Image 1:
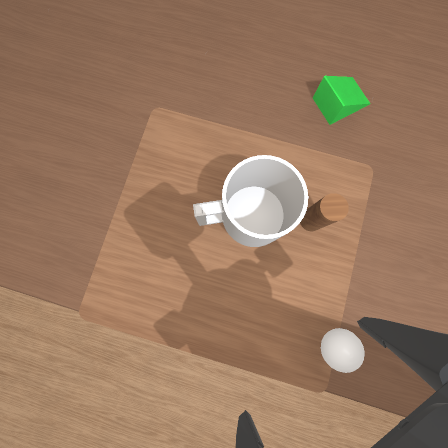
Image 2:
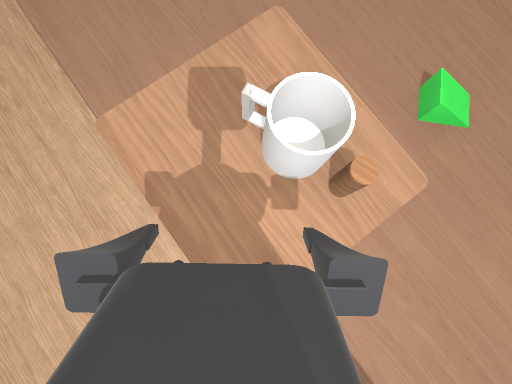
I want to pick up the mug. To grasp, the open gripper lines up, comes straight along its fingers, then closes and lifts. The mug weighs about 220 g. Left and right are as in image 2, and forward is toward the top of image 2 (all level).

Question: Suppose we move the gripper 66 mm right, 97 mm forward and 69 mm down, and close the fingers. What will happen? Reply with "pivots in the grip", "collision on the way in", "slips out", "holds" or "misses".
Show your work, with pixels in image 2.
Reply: Open fingertips: (264, 121) and (358, 124)
Their height above the table: 87 mm
Way in: clear.
The fingers overlap it by 6 mm from their tips.
Width at the pads: 75 mm
Once gripped, the pads press on it about 10° from head-on.
Weight: about 220 g
Center of mass: (295, 131)
The pads can hold that.
Answer: holds

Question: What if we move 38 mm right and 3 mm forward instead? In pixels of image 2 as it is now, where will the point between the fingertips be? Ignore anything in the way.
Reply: (295, 225)

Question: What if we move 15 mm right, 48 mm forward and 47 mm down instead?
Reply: (255, 170)
